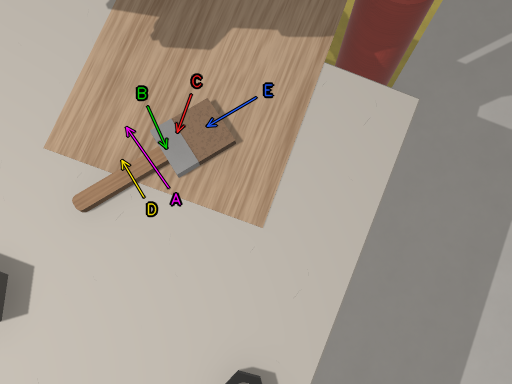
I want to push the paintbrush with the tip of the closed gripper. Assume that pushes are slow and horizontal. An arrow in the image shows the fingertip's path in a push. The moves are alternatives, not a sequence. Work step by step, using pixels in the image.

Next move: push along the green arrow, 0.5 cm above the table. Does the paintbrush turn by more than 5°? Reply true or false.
Center of mass: [167, 152]
Path: [147, 106] to [166, 147]
Looking along the push, its line passes 0.1 cm left of the center of mass.
That leaves almost no lever to turn it.
Answer: false

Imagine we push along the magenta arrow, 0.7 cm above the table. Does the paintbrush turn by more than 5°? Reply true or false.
Center of mass: [167, 152]
Path: [168, 187] to [126, 127]
Looking along the push, its line passes 2.0 cm left of the center of mass.
Pushing on the left turns it clockwise.
Answer: true

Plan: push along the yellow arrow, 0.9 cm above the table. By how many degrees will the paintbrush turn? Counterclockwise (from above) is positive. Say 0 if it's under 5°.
Center of mass: [167, 152]
Path: [143, 197] to [122, 160]
Looking along the push, its line passes 4.5 cm left of the center of mass.
Pushing on the left turns it clockwise.
Answer: -20

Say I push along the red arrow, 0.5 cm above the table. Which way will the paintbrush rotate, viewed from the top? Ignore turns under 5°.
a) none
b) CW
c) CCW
Center of mass: [167, 152]
Path: [191, 94] to [177, 132]
Looking along the push, its line passes 0.2 cm left of the center of mass.
The fingertip meets that side 50° from head-on, so it slides along it, and the force ends up left of the center of mass.
That turns it clockwise.
Answer: b
